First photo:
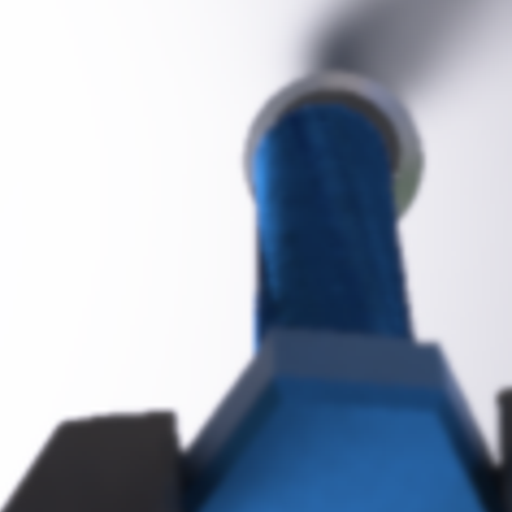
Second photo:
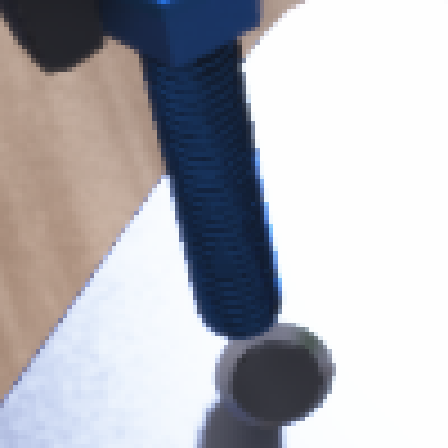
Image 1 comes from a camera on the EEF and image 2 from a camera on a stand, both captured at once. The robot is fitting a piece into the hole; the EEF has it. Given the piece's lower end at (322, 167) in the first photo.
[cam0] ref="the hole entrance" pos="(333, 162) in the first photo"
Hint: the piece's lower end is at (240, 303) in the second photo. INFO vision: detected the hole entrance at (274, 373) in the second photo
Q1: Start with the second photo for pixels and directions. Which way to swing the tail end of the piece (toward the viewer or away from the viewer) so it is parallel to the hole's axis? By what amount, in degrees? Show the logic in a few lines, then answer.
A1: Tip at (240, 303)
30 mm back along its center line: (202, 114)
If it were straight, that would be at (202, 115)
The difference has a component of 0.7 px away from the viewer
At about 10.63 px/mm, that's 0.7 / 10.63 = 0.1 mm
Its tail end leans asin(0.1 / 30) = 0° that way
Answer: 0 degrees

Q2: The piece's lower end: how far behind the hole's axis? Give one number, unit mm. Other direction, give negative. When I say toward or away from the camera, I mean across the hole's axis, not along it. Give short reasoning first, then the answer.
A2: The second photo: tip at (240, 303), hole at (274, 373)
The first photo: tip at (322, 167), hole at (333, 162)
Let g be the gap along the axis, d the offset away from the second photo's camera, and s the offset to the right in the second photo
s ≈ -1.8 mm
In the second photo it looks 6.5 mm out along the axis: 0.48 g + 0.88 d + 0.01 s = 6.5
In the first photo it looks 0.3 mm out along the axis: 0.28 g - 0.84 d + 0.46 s = 0.3
Solving: g = 10.0 mm, d = 2.0 mm
Answer: 2.0
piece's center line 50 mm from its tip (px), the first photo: (344, 496)
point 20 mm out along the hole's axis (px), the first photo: (340, 264)
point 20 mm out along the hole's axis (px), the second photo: (253, 260)
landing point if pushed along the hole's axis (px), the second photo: (251, 358)
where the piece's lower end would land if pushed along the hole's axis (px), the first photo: (319, 120)
